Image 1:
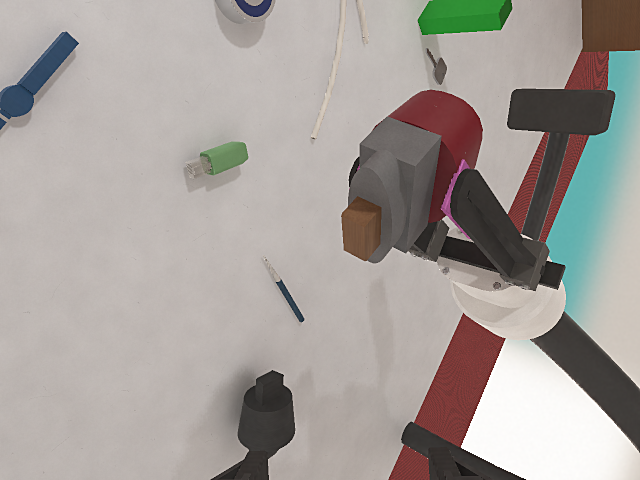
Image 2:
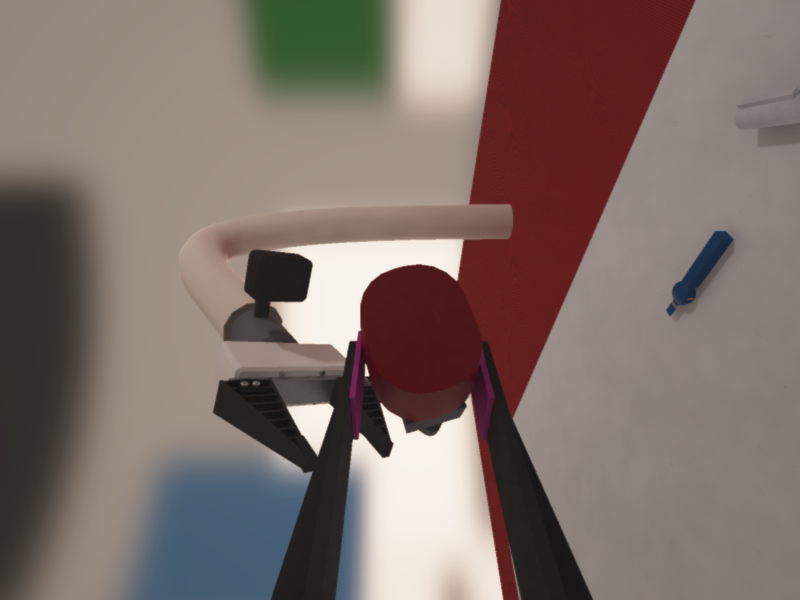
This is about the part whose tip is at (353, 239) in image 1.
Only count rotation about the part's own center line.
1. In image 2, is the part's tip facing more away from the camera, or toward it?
away

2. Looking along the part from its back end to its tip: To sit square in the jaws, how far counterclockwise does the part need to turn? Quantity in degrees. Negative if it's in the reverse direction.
-16
